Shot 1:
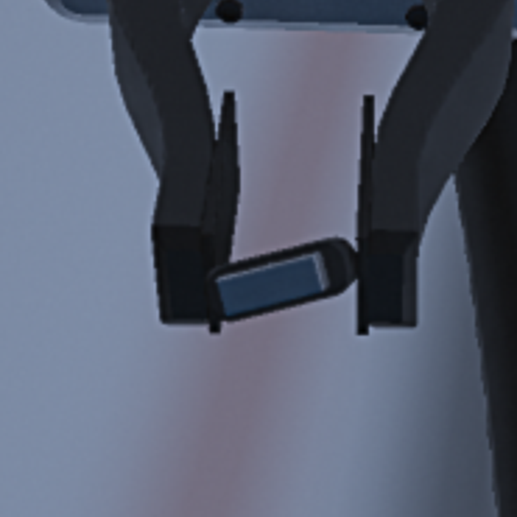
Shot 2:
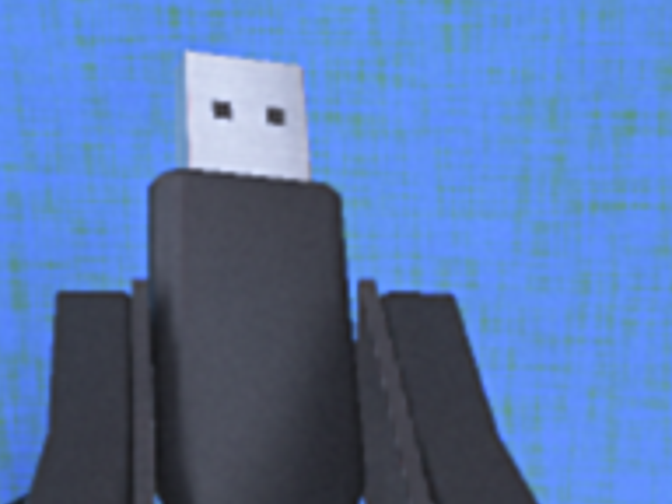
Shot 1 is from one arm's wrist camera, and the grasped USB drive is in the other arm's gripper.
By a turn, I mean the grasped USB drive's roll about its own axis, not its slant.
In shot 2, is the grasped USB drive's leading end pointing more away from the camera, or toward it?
Away

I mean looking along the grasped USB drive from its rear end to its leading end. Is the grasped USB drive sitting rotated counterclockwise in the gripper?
No

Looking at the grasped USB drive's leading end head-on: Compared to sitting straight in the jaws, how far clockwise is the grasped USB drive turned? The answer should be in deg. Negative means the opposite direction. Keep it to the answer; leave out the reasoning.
-15

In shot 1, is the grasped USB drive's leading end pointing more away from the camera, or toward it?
Toward
